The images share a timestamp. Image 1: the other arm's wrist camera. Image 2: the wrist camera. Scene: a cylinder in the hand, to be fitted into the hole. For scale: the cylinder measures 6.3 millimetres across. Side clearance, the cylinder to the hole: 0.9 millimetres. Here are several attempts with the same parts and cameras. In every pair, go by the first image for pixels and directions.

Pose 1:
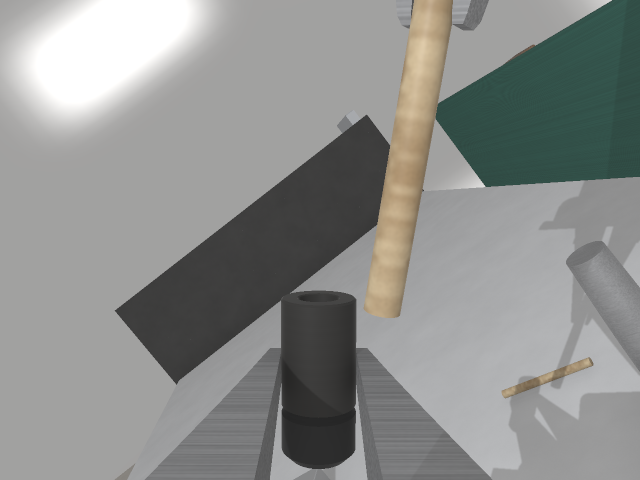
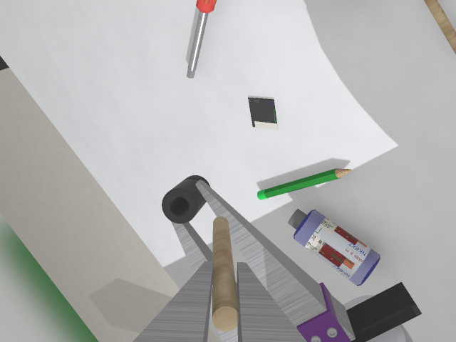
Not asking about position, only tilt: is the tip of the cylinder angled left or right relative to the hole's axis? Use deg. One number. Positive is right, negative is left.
-8
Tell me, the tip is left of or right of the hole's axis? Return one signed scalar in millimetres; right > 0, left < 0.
+12
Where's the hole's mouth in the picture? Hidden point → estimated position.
[318, 297]

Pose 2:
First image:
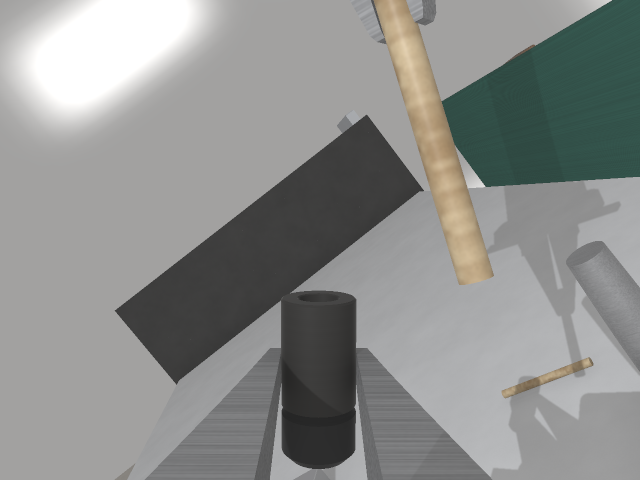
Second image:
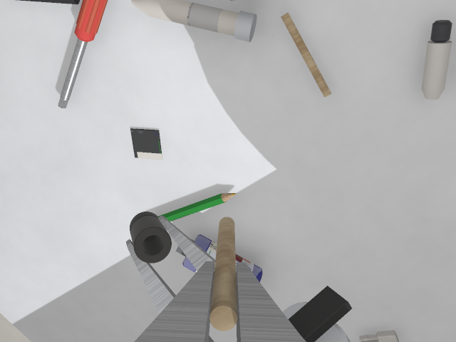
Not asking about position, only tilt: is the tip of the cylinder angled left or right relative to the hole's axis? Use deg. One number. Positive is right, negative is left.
+17
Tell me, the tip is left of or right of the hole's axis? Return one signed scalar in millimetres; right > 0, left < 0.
+29
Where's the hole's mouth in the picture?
[318, 297]

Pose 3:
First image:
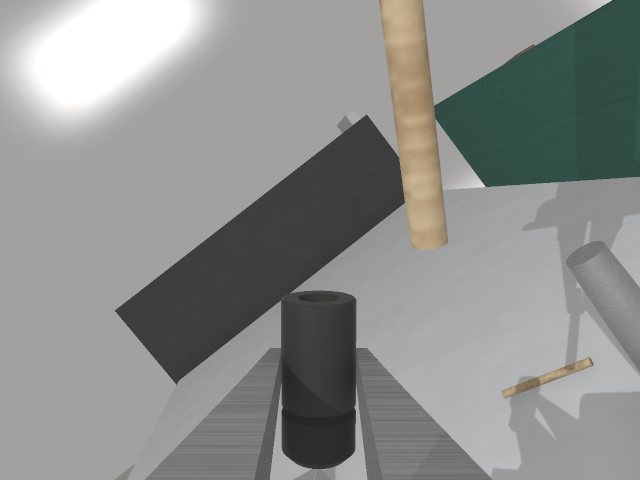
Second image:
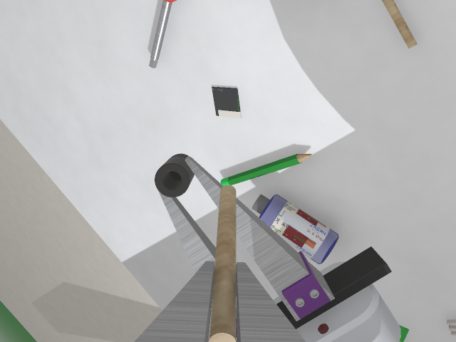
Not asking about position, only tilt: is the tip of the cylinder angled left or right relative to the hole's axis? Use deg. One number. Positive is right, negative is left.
+9
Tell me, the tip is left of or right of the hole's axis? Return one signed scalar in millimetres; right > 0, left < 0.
+20
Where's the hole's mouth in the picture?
[318, 297]

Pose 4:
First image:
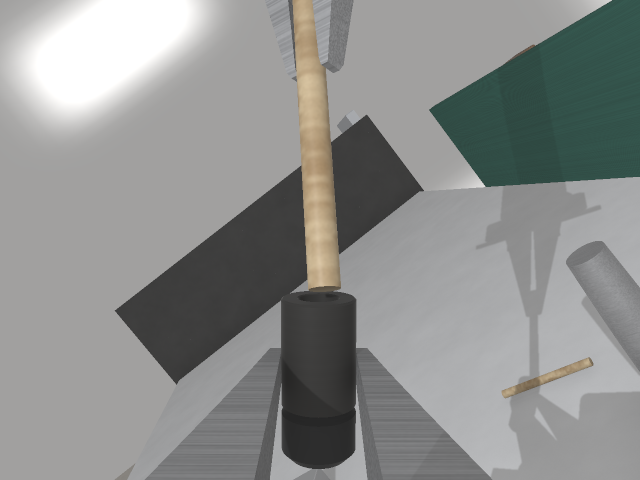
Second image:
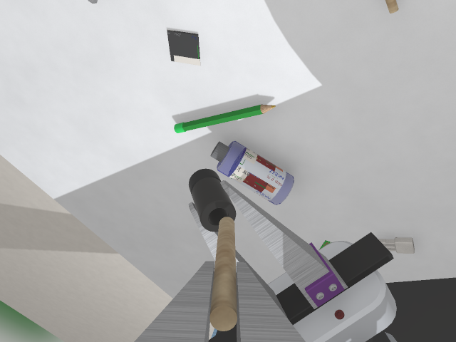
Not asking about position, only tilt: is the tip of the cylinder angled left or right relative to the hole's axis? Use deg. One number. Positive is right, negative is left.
+3
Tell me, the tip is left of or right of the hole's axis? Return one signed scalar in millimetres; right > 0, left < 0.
+1
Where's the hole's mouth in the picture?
[318, 297]

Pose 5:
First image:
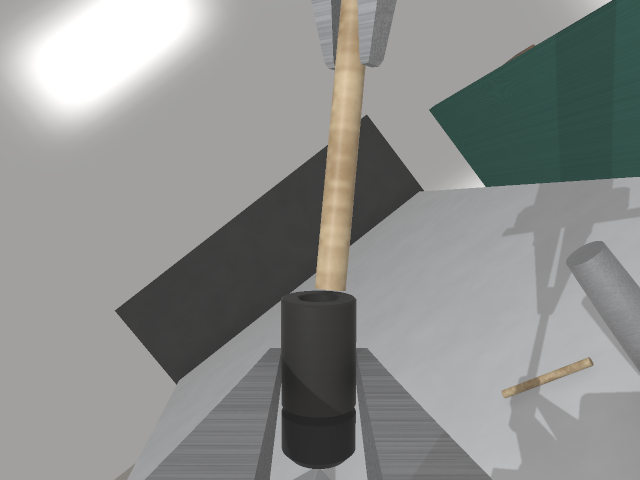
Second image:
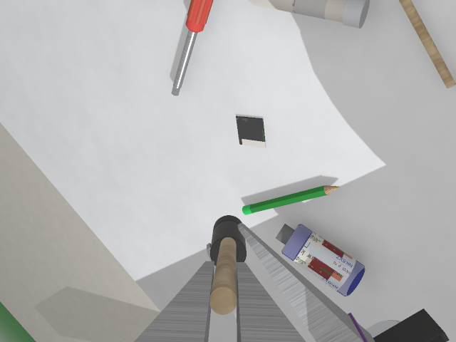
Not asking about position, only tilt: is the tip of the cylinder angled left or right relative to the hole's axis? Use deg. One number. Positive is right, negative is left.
-5
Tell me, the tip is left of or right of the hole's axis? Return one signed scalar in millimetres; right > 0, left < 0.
+2
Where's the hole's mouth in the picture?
[318, 297]

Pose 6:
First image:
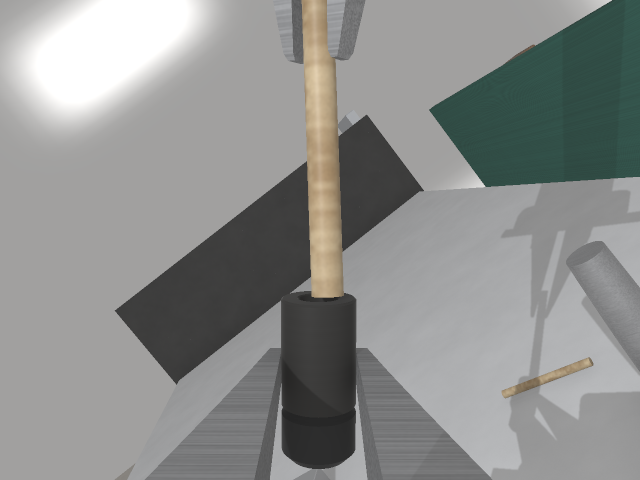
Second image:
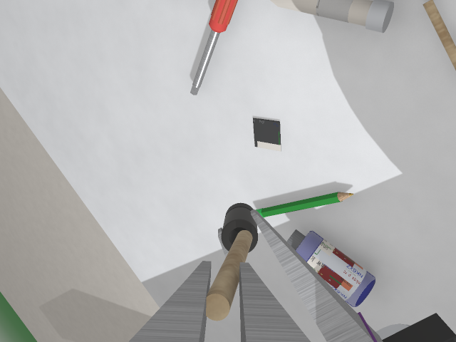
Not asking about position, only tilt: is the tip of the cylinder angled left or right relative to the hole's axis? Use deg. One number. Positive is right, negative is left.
+2
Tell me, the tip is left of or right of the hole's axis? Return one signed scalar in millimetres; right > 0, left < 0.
+2
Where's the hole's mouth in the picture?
[318, 297]
